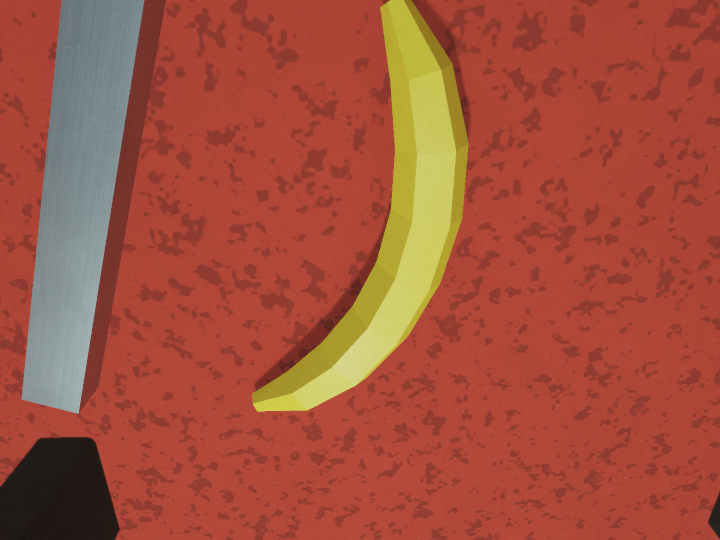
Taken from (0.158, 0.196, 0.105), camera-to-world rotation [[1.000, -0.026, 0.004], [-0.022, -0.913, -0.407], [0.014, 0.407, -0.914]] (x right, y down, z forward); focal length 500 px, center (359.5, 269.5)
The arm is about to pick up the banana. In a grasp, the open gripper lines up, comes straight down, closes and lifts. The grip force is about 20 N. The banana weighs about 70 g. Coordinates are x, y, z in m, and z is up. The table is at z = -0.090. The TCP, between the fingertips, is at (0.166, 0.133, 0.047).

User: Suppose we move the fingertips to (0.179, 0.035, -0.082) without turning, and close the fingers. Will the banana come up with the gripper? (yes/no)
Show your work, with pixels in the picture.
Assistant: Open fingertips: (303, 418) and (508, 416)
Their height above the table: 0.008 m
Way in: a finger hits the banana at (284, 410).
Answer: no
